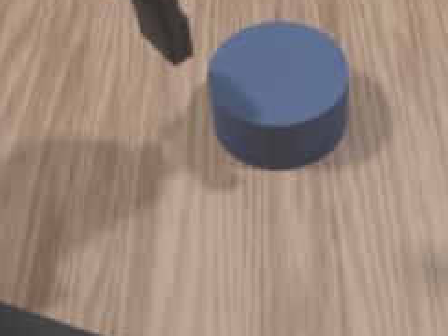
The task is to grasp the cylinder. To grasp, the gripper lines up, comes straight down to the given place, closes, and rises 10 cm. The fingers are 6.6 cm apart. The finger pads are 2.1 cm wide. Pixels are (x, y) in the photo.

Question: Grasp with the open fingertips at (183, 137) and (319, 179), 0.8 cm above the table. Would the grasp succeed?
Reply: No
